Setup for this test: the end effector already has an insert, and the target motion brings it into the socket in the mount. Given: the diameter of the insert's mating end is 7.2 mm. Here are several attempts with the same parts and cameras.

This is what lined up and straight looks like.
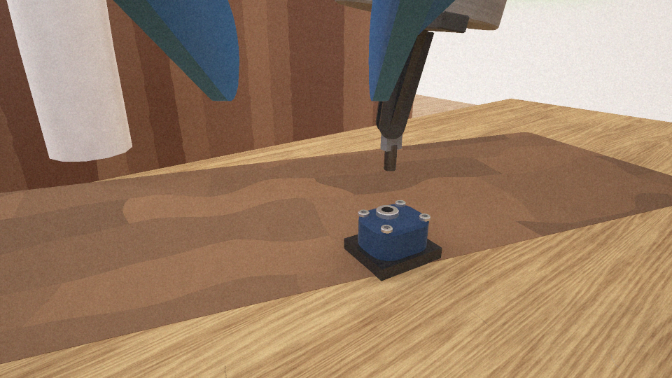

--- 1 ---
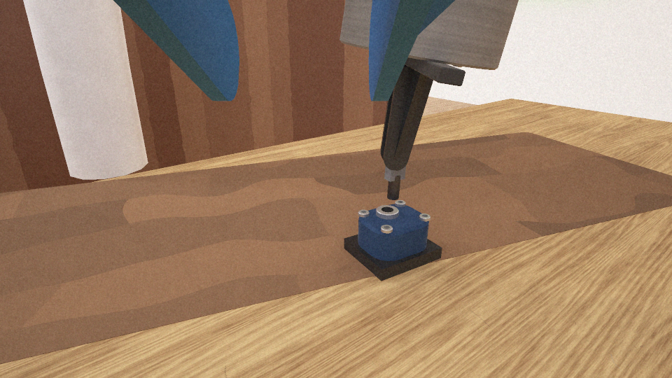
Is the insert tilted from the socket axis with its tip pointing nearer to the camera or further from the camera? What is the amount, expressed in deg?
nearer, 1°

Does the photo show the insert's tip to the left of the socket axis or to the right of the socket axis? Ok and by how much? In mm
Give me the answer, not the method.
right, 3 mm
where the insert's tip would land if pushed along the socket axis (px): (392, 208)

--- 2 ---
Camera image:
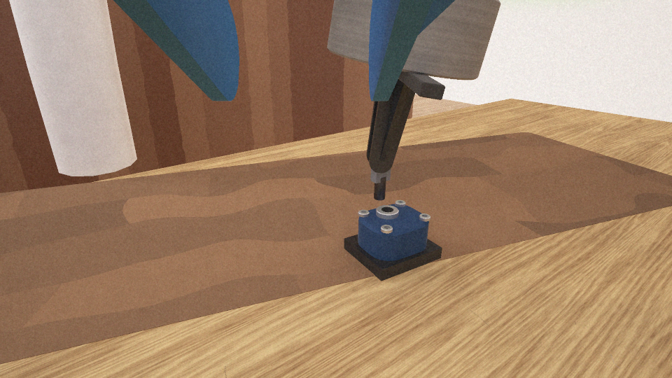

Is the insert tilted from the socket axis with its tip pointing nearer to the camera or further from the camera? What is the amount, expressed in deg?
further, 2°

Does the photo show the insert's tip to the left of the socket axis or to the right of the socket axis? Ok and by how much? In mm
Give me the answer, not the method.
left, 5 mm
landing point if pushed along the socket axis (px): (379, 202)

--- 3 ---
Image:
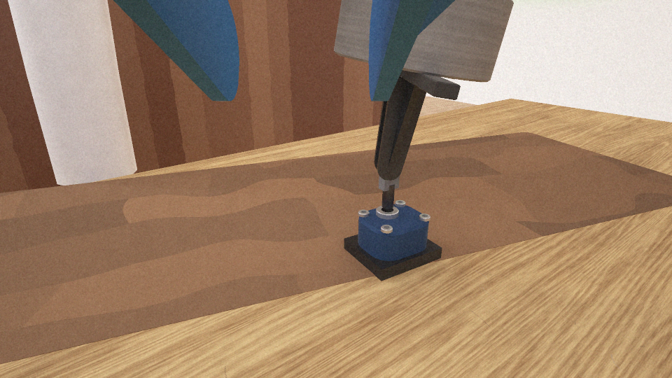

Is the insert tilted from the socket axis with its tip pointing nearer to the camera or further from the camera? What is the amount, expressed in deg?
0°

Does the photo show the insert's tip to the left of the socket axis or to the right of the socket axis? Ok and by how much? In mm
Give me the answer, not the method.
0 mm
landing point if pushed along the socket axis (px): (387, 209)

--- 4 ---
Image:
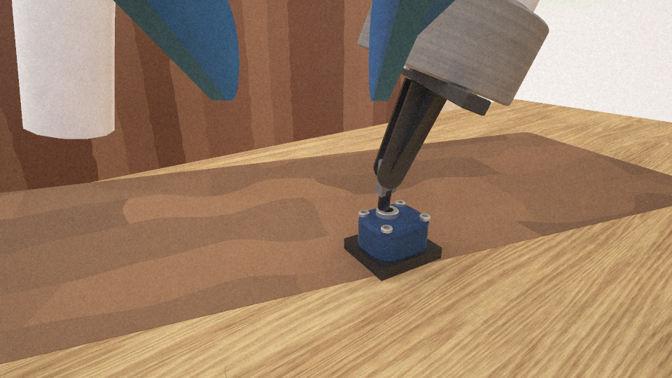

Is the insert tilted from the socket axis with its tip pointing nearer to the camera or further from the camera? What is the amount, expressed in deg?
further, 17°

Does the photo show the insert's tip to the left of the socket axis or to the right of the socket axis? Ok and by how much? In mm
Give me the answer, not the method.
left, 2 mm
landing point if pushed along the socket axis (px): (383, 210)

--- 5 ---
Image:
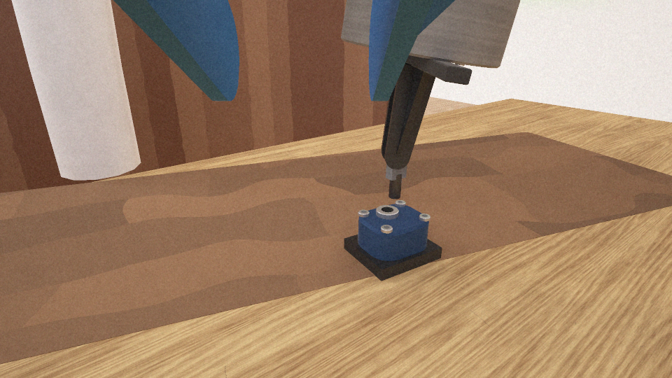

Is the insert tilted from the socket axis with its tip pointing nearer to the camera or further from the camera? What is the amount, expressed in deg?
nearer, 1°

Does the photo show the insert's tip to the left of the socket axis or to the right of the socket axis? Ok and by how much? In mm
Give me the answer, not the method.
right, 4 mm
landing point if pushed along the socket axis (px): (393, 209)

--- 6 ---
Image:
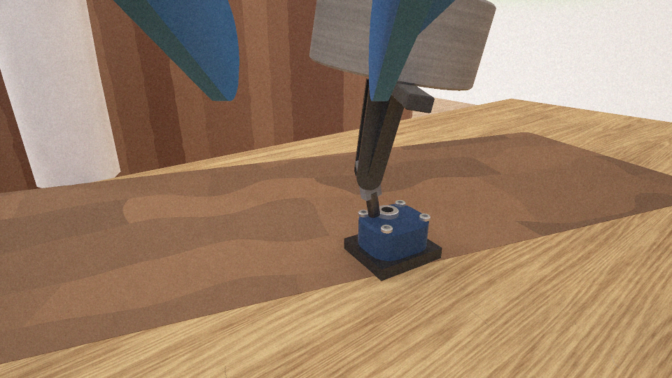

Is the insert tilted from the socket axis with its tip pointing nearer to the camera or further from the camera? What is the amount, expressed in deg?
further, 3°

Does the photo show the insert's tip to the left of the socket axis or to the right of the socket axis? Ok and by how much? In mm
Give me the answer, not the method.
left, 8 mm
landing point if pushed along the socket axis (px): (374, 215)

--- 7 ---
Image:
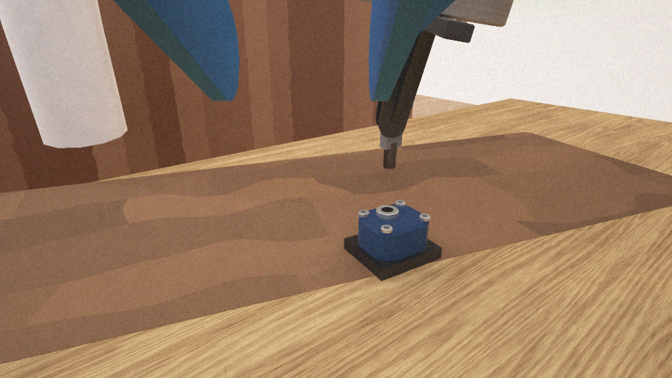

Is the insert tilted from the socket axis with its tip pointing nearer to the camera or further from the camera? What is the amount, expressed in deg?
further, 5°

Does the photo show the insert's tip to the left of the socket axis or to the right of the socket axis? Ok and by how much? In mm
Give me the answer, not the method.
0 mm
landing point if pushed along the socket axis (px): (386, 211)
